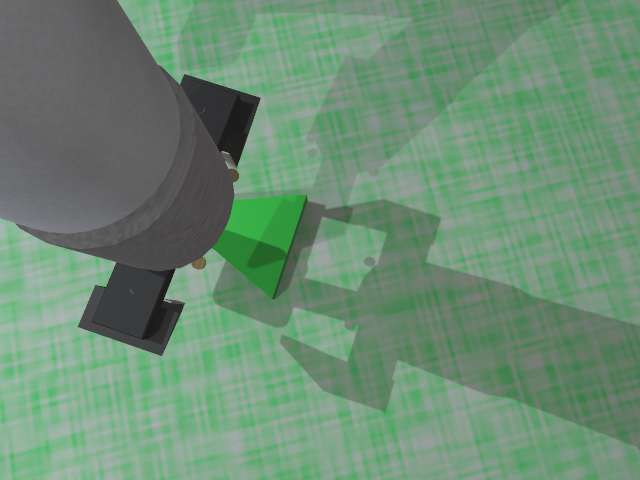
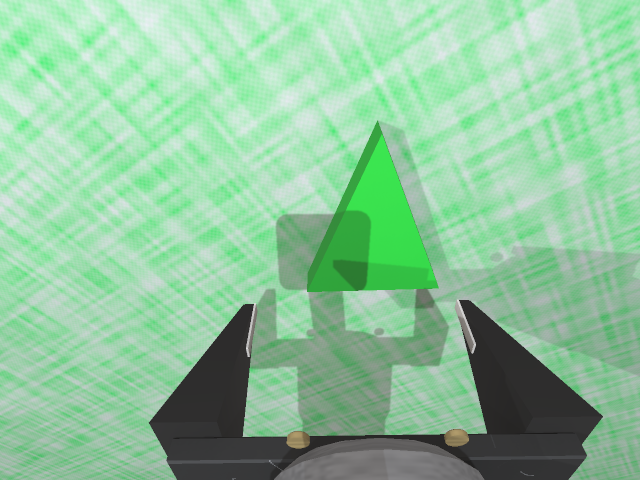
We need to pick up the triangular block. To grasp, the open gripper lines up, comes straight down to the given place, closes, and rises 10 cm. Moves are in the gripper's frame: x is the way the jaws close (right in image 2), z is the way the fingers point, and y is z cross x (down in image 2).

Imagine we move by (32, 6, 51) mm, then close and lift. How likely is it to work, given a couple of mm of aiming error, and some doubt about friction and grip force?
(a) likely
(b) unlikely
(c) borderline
b

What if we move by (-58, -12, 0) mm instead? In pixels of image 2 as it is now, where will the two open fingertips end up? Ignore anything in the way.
(84, 285) and (291, 281)

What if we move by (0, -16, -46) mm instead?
(224, 401) and (519, 396)

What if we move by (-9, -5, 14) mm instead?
(237, 271) and (424, 267)

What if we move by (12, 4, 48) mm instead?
(296, 236) and (451, 233)
